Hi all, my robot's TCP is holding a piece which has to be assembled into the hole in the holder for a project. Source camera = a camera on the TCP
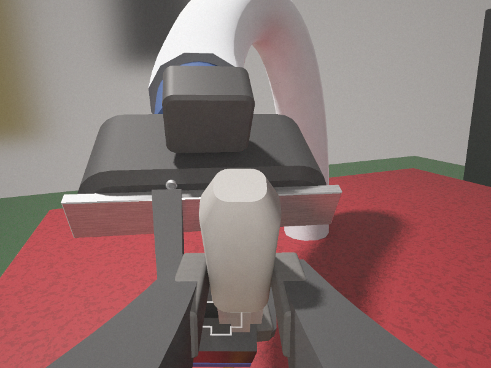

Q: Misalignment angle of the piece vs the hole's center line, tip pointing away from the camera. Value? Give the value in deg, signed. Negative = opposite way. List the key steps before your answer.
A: If it were straight, the piece would be seen about 19° from end-on
It's seen about 20° from end-on
Its rear end leans 20 - 19 = 1° further from the camera, so its tip points nearer to the camera
=> -1
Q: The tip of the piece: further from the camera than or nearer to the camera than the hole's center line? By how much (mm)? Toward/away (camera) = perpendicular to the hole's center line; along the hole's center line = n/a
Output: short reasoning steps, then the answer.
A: Tip at [240, 312], hole at [221, 314]
Gap along the axis ≈ 10.9 mm
Pushed straight in, it lands at [237, 323]
Its miss has a component of 6.6 px nearer to the camera
Scale that way ≈ 3.32 px/mm
Offset = 6.6 / 3.32 = 2.0 mm
=> nearer, 2.0 mm
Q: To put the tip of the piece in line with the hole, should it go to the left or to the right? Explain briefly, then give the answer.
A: Tip at [240, 312], hole at [221, 314]
Gap along the axis ≈ 10.9 mm
Pushed straight in, it lands at [237, 323]
Its miss has a component of 17.6 px to the right
Scale that way ≈ 3.22 px/mm
Offset = 17.6 / 3.22 = 5.5 mm
=> left
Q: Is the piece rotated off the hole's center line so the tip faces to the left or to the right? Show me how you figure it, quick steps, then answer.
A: Tip at [240, 312]
50 mm back along its center line: [240, 206]
If it were straight, that would be at [262, 214]
The difference has a component of 22.9 px to the left
At about 5.85 px/mm, that's 22.9 / 5.85 = 3.9 mm
Its rear end leans asin(3.9 / 50) = 4° that way, so its tip points to the right
=> right
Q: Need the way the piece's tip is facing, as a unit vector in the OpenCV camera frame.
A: [0.00, 0.65, 0.76]
